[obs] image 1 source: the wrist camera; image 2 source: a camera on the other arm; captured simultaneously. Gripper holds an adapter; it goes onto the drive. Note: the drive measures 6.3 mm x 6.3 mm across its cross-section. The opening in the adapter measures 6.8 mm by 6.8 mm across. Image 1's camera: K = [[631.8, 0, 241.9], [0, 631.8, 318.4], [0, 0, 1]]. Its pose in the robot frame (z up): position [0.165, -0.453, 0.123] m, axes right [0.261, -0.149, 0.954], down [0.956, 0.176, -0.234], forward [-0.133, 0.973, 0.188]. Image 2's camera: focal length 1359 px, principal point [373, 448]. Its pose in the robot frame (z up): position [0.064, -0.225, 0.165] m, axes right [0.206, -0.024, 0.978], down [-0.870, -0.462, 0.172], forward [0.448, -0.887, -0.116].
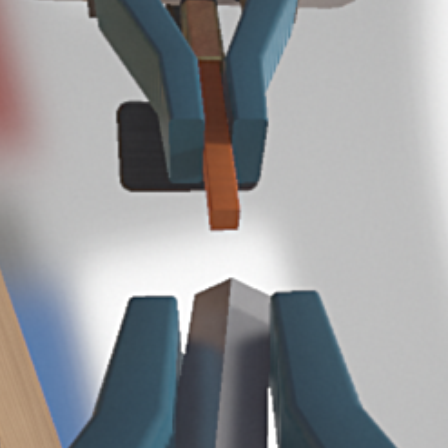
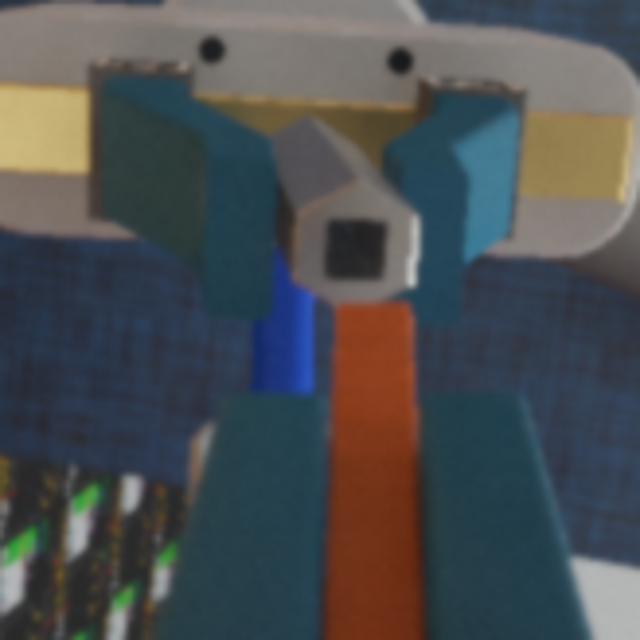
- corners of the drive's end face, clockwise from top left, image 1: [210, 209], [241, 209], [238, 230], [209, 231]
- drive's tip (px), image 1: [224, 220]
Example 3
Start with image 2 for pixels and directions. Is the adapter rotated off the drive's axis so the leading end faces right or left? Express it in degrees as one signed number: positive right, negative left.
9
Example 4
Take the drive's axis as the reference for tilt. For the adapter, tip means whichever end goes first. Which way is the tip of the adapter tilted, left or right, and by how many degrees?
Right, 9 degrees
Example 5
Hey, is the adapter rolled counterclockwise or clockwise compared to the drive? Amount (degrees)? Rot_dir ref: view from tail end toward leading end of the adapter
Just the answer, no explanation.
5 deg counterclockwise
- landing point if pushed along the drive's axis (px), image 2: [352, 409]
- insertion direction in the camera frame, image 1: [-0.11, -0.81, 0.57]
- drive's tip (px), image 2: [373, 334]
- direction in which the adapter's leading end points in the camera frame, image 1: [0.04, -0.64, 0.77]
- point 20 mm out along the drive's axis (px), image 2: [373, 225]
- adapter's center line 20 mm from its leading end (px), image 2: [330, 209]
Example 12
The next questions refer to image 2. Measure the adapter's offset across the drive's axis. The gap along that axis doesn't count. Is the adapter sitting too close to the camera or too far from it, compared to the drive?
Too far
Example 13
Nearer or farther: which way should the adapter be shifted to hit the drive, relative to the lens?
Nearer
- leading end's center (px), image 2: [355, 250]
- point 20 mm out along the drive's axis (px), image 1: [234, 294]
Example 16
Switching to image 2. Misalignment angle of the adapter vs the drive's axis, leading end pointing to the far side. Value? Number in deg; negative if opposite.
-14
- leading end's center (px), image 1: [232, 310]
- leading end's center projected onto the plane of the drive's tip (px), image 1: [218, 192]
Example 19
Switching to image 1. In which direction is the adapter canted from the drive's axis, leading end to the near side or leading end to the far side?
far side
